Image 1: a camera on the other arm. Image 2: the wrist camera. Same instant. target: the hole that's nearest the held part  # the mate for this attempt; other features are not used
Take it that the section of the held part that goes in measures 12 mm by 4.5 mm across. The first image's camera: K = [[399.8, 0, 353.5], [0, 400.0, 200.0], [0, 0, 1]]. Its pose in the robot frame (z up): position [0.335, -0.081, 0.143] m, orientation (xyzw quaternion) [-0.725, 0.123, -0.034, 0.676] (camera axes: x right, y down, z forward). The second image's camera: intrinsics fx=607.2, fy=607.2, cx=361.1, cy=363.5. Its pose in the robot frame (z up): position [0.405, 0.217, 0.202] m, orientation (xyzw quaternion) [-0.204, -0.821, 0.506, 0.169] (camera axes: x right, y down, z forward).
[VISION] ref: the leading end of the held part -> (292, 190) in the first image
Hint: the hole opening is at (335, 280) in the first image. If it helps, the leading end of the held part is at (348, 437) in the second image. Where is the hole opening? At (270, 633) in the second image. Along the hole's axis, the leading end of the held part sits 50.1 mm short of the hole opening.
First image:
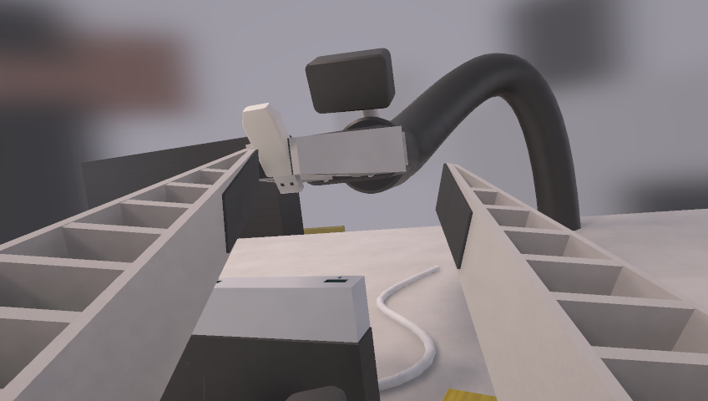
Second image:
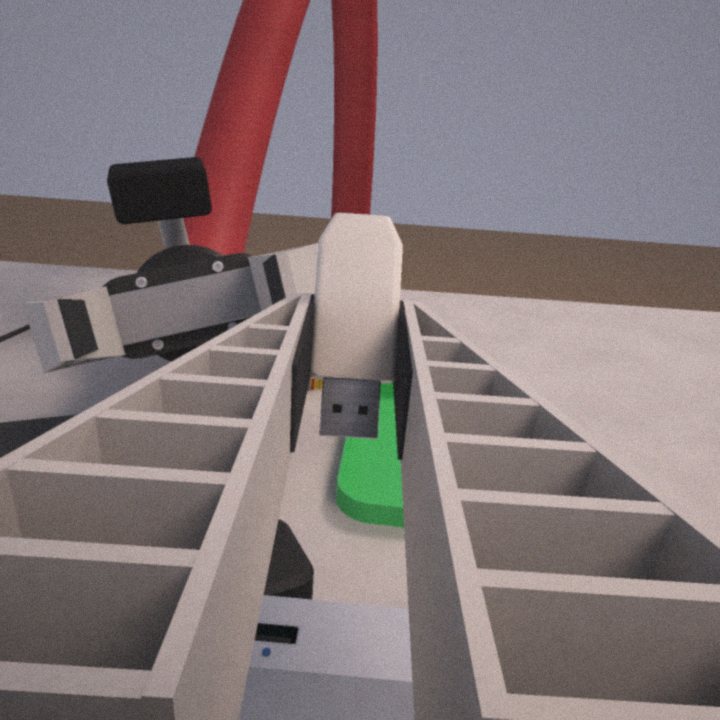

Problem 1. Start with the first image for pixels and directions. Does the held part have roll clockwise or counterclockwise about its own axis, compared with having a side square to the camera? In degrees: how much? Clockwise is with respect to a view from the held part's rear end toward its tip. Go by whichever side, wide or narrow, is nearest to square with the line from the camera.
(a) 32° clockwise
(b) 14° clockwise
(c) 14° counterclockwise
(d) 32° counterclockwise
a
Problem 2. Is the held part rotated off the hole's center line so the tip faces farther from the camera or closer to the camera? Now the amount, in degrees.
30° farther
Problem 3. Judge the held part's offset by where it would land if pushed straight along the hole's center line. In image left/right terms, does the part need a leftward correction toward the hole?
No
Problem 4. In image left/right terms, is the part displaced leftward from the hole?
Yes
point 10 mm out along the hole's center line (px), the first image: (333, 262)
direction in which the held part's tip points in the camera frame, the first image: [0.26, 0.77, 0.58]
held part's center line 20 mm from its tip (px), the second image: (354, 342)
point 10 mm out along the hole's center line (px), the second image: (270, 601)
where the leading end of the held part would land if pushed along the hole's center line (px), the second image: (335, 612)
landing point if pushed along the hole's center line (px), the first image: (304, 285)
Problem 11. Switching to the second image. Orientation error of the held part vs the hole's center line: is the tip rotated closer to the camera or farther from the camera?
closer
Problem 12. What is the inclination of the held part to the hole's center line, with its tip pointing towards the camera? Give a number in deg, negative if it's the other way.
32
